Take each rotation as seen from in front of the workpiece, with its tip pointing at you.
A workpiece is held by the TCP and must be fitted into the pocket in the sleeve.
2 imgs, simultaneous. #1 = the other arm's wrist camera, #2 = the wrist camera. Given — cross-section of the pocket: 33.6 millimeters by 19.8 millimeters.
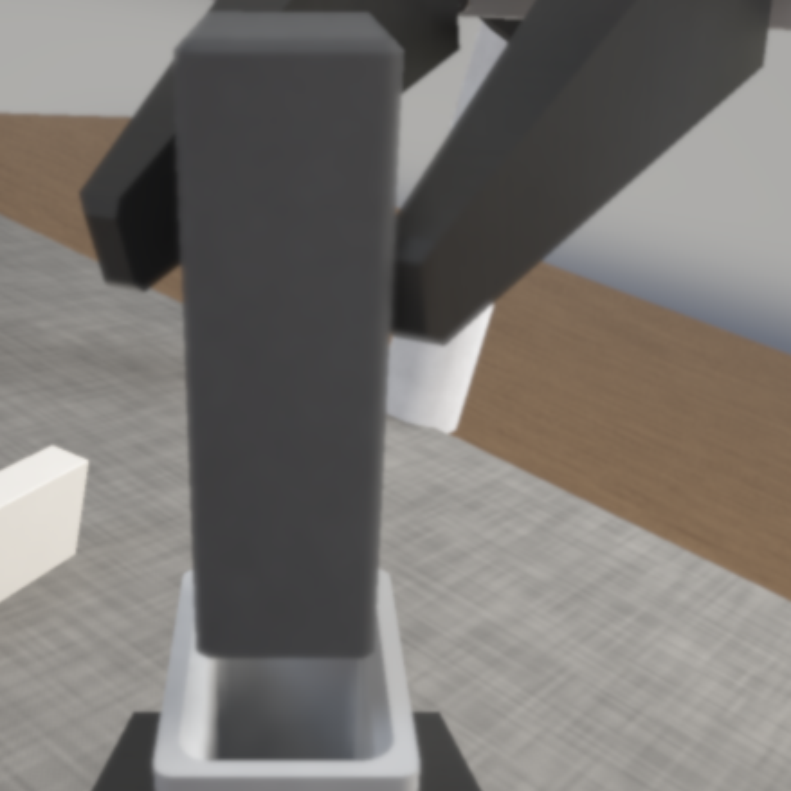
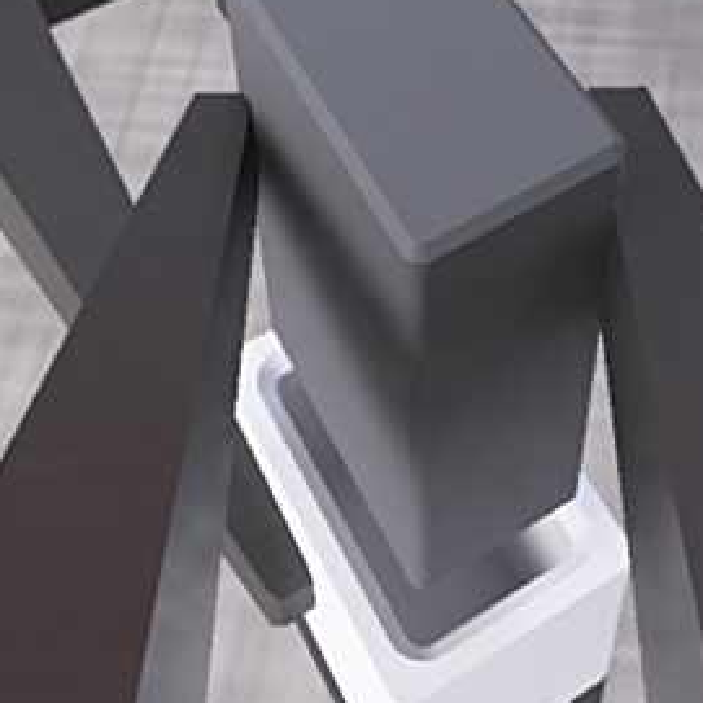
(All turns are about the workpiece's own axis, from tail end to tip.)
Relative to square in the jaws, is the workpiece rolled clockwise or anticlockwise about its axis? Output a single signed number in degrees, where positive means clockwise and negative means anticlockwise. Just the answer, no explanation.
29
